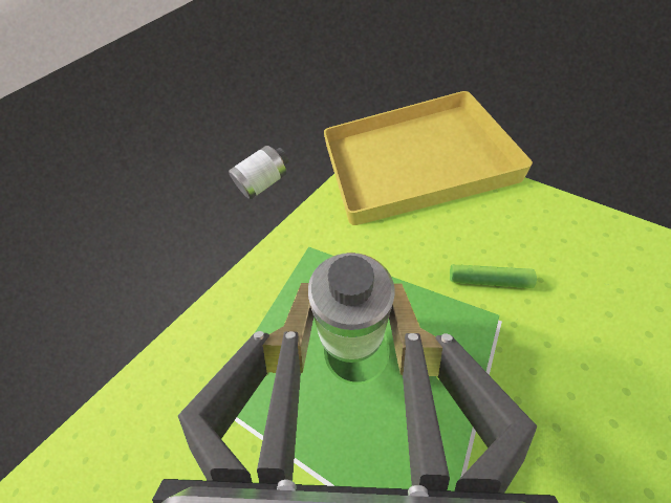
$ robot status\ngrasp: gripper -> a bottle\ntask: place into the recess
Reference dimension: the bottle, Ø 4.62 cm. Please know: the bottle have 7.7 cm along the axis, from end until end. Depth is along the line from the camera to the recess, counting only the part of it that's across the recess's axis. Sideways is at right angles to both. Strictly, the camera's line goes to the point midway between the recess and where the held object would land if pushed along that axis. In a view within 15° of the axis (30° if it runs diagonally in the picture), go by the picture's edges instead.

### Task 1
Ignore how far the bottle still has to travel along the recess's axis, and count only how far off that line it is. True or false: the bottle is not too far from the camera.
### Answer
False

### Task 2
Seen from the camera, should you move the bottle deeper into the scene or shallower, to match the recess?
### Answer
Shallower

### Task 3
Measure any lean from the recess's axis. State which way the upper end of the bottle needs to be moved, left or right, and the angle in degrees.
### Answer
Left, 7.3 degrees

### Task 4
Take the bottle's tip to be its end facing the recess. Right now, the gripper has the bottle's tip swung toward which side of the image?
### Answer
Left

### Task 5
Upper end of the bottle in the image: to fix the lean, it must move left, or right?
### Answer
left
